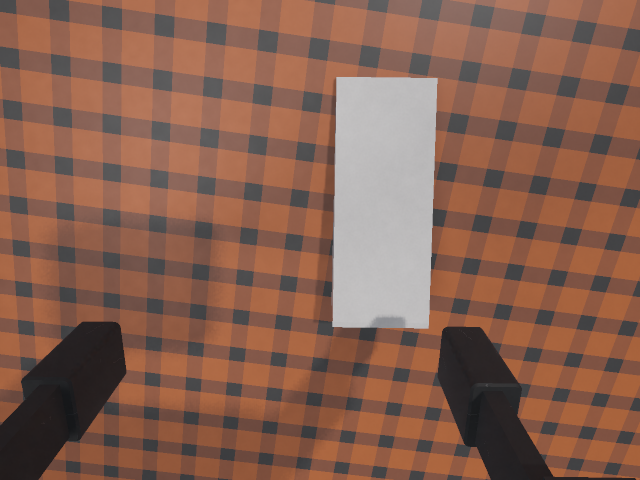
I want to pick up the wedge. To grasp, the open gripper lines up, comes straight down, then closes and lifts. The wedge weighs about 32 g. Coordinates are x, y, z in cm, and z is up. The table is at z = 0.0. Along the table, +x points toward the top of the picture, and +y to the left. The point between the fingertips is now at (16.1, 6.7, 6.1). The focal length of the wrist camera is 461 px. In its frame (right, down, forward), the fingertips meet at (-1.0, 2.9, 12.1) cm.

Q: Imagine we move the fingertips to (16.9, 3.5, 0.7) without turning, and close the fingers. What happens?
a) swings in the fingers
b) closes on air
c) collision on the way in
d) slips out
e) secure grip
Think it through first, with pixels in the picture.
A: Open fingertips: (267, 255) and (492, 258)
Their height above the table: 0.7 cm
Way in: clear.
The fingers overlap it by 1.2 cm from their tips.
Width at the pads: 3.3 cm
Once gripped, the pads press on it head-on.
Weight: about 32 g
Center of mass: (380, 231), 1.0 cm horizontally from the middle of where it's gripped
The pads can hold that.
Answer: e
